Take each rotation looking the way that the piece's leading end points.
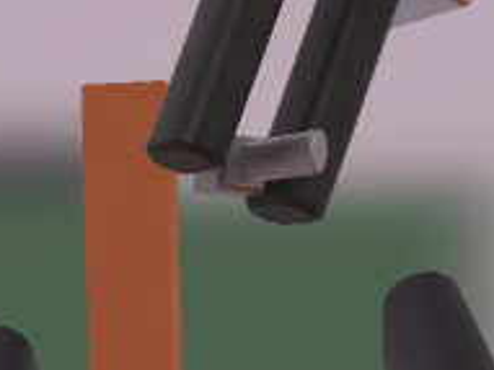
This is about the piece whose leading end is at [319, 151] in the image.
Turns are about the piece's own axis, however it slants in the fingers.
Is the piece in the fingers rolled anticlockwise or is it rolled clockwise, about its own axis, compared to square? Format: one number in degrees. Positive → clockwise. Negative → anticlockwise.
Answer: 19

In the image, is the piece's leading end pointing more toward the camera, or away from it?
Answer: Toward

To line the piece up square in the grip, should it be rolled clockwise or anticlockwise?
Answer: Anticlockwise
